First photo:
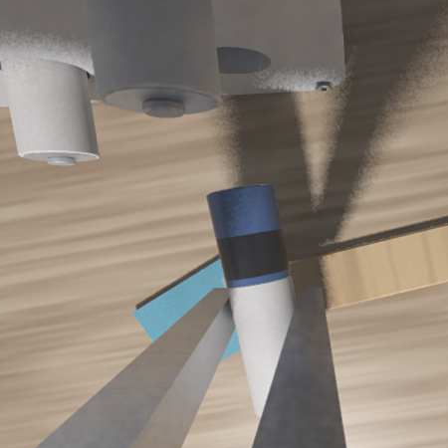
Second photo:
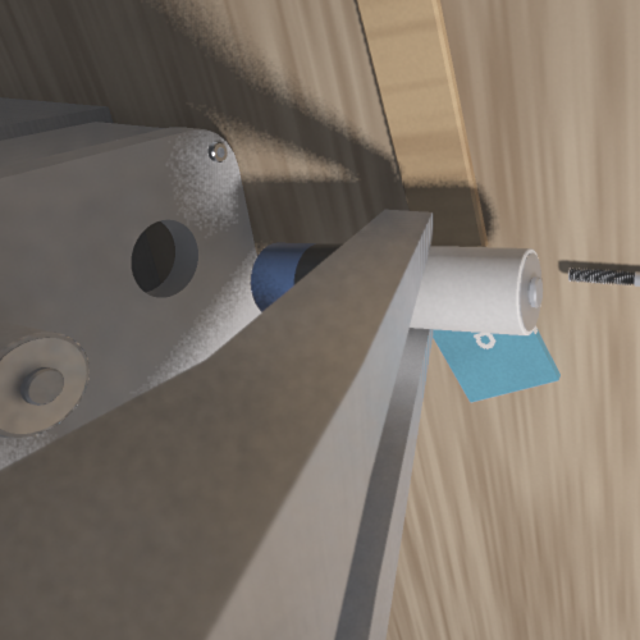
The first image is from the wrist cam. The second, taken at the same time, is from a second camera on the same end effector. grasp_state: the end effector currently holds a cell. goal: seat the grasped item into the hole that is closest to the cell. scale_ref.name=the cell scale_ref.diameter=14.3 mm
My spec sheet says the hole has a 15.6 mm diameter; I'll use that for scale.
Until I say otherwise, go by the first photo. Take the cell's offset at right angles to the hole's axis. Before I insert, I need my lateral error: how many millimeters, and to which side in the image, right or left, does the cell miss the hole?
0.9 mm, left
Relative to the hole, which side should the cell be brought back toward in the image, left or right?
Right
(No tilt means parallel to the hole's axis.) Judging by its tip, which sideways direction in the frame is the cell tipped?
Left
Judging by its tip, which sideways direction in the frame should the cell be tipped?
Right
